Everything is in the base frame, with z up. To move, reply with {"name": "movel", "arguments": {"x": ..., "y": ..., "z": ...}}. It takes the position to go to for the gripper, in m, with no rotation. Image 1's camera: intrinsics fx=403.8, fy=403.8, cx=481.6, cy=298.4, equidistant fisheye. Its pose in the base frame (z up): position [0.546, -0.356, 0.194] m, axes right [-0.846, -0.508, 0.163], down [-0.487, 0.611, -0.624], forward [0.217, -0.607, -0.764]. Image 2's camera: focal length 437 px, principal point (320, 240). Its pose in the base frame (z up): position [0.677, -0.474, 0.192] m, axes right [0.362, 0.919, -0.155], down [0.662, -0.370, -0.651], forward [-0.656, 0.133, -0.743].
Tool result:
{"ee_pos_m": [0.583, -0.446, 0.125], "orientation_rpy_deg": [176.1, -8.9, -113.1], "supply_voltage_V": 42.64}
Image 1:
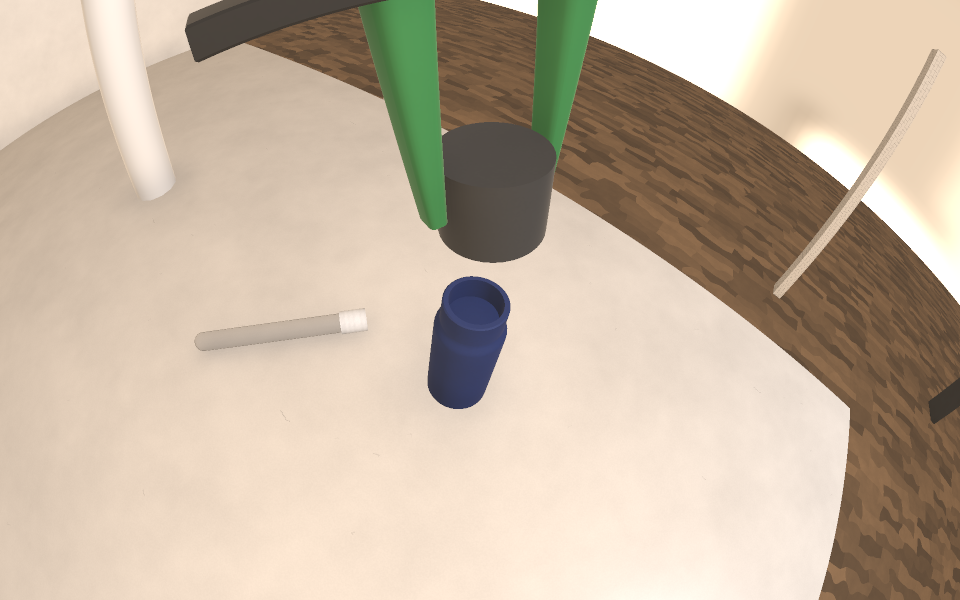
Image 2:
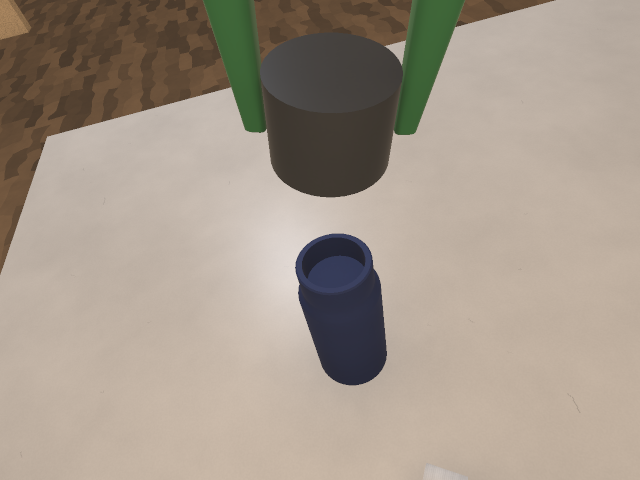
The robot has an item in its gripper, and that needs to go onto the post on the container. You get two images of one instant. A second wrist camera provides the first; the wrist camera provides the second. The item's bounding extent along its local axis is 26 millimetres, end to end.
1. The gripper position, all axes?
[0.583, -0.446, 0.125]
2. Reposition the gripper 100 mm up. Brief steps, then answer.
Now at [0.583, -0.446, 0.125]
Move by [0.000, 0.000, 0.100]
x: 0.583 + 0.000 = 0.583
y: -0.446 + 0.000 = -0.446
z: 0.125 + 0.100 = 0.225
Answer: {"name": "movel", "arguments": {"x": 0.583, "y": -0.446, "z": 0.225}}
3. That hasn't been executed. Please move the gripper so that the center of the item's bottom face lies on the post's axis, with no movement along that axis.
{"name": "movel", "arguments": {"x": 0.584, "y": -0.452, "z": 0.125}}
